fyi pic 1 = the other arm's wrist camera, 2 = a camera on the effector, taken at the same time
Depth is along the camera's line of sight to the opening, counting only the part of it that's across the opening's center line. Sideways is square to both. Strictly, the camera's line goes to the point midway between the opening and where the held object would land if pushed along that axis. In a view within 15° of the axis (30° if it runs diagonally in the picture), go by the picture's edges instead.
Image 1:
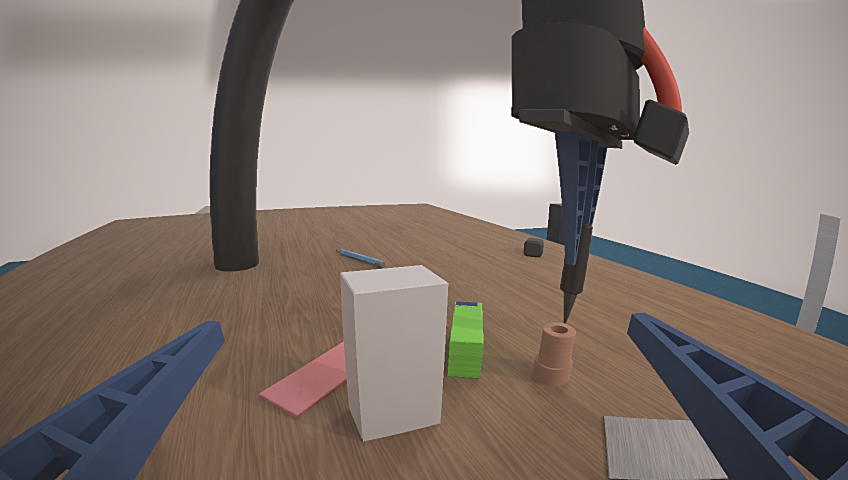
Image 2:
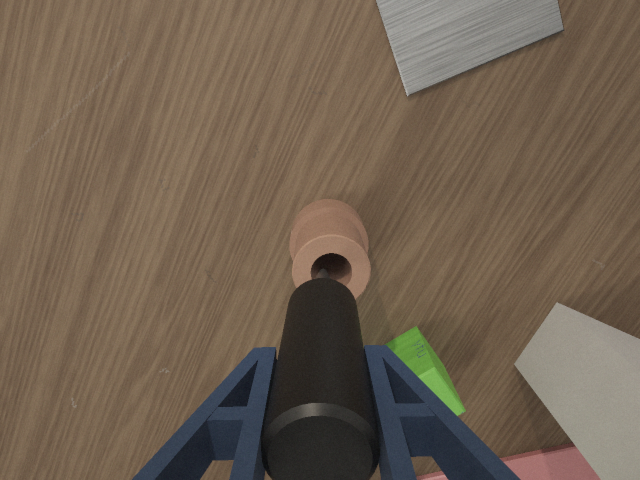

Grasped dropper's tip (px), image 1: [564, 322]
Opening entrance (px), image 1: [559, 329]
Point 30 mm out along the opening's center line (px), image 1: [566, 284]
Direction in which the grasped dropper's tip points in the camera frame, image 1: [-0.06, 0.98, 0.21]
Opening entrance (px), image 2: [331, 272]
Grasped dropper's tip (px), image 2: [323, 272]
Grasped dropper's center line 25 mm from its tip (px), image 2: [322, 315]
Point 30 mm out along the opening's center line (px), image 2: [336, 328]
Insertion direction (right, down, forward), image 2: [-0.01, -0.31, 0.95]
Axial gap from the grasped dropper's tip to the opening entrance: 0.0043 m
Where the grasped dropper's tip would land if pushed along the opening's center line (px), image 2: [322, 266]
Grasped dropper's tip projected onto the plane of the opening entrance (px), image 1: [563, 328]
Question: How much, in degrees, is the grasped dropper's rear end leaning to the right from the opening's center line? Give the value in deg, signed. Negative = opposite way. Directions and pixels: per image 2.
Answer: -1.2
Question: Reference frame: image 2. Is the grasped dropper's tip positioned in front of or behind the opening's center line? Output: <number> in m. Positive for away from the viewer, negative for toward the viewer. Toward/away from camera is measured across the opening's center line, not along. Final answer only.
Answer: -0.0021
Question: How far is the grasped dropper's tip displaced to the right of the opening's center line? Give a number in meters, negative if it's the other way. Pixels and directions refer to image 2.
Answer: -0.0022
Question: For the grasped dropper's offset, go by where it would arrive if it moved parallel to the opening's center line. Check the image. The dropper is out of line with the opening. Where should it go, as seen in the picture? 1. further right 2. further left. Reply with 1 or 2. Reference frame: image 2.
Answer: 1
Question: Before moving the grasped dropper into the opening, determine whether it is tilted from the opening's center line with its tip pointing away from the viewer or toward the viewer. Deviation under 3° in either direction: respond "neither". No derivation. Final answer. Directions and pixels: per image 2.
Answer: neither
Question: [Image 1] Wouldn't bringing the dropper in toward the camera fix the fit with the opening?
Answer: Yes
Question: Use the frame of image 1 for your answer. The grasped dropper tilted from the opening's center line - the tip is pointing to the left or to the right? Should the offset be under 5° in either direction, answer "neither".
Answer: neither
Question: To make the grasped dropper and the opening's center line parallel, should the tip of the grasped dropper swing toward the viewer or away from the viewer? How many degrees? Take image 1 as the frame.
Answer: 0.9° away
